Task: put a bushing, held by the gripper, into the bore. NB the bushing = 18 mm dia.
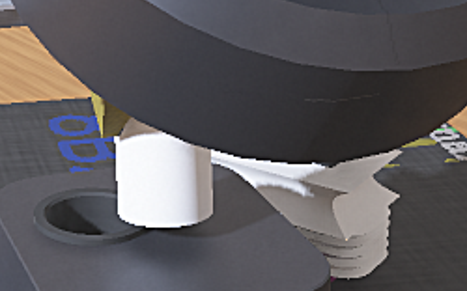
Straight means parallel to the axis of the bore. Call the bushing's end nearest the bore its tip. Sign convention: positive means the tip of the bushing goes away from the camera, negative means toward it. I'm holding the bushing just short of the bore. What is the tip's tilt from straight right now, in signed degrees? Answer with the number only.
-6

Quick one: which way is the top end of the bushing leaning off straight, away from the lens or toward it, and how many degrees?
Away from the lens, 6°

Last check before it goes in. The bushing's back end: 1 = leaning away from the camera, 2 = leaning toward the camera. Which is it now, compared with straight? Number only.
1

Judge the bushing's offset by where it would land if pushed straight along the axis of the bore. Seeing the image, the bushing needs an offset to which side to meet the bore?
The left

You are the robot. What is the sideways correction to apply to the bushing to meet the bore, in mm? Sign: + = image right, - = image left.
-14.1 mm

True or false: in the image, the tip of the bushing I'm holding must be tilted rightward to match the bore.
False

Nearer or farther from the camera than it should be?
nearer
